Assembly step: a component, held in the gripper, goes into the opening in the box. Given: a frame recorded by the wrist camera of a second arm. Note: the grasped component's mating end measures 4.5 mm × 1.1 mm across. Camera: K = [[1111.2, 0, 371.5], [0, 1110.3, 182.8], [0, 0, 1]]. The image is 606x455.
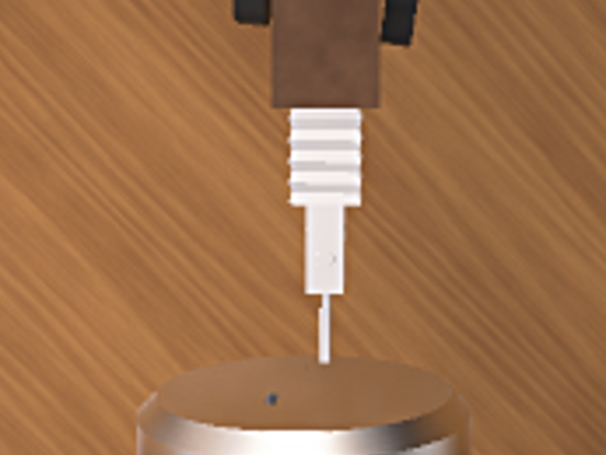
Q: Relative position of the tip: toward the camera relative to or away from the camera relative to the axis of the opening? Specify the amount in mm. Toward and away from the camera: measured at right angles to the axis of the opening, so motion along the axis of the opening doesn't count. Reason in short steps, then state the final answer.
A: Tip at (326, 358), opening at (271, 399)
Gap along the axis ≈ 5.1 mm
Pushed straight in, it lands at (326, 399)
Its miss has a component of 1.2 px toward the camera
Scale that way ≈ 2.2 px/mm
Offset = 1.2 / 2.2 = 0.5 mm
Final answer: Toward, 0.5 mm
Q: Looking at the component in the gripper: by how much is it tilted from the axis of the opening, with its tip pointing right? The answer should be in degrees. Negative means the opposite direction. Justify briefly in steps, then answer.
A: Tip at (326, 358)
30 mm back along its center line: (327, 111)
If it were straight, that would be at (325, 111)
The difference has a component of 2.2 px right
At about 8.37 px/mm, that's 2.2 / 8.37 = 0.3 mm
Its rear end leans asin(0.3 / 30) = 1° that way, so its tip points left
Final answer: -1
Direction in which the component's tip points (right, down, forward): [-0.01, 1.00, 0.07]
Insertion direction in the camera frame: [0.00, 1.00, 0.07]
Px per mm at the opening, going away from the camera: 2.2
